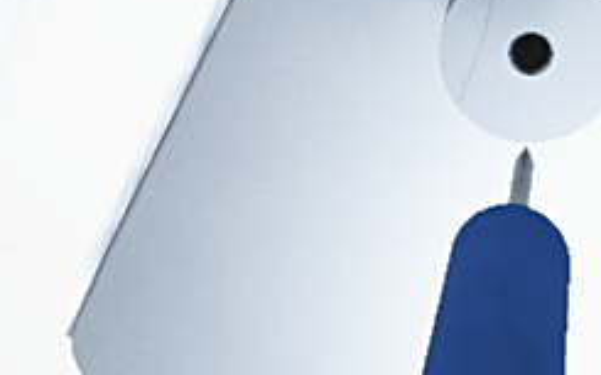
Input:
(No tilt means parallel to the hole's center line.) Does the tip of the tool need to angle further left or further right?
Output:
Further left

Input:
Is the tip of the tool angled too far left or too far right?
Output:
Too far right

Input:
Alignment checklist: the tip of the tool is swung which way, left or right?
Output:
right

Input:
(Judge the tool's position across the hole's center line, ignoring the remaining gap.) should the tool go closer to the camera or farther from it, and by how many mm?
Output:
closer to the camera, 5.0 mm

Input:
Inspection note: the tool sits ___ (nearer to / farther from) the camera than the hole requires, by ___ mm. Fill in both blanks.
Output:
Farther from, 5.0 mm
